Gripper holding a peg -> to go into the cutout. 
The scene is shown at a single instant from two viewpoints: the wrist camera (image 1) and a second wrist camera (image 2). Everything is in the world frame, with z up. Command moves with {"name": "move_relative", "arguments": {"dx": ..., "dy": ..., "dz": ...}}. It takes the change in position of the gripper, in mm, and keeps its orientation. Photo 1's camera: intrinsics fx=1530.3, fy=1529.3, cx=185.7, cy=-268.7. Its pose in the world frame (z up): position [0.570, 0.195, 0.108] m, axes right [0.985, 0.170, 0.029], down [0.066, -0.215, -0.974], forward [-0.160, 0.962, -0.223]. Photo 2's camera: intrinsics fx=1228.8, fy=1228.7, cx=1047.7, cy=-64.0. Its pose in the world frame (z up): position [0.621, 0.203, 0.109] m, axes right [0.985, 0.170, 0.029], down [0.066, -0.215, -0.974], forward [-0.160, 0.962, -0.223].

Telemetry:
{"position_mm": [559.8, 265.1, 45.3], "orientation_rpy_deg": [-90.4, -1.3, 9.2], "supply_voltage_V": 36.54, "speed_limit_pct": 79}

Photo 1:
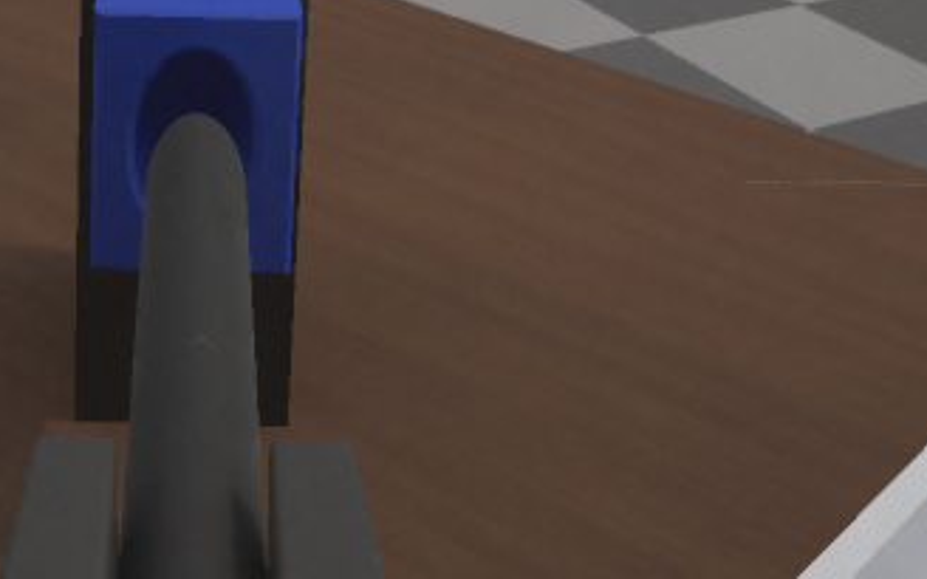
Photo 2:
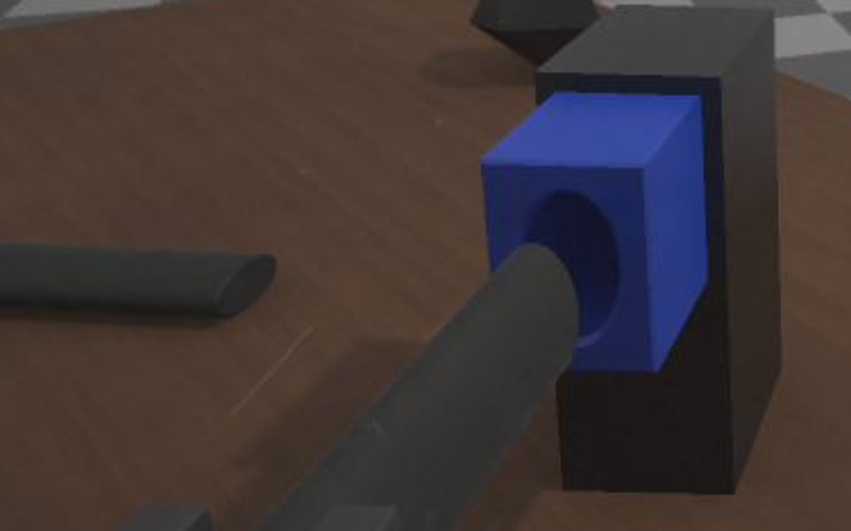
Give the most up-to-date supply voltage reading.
36.54 V
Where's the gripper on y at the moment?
265.1 mm
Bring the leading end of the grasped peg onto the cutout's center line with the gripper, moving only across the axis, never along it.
{"name": "move_relative", "arguments": {"dx": -0.1, "dy": 0.0, "dz": 0.2}}
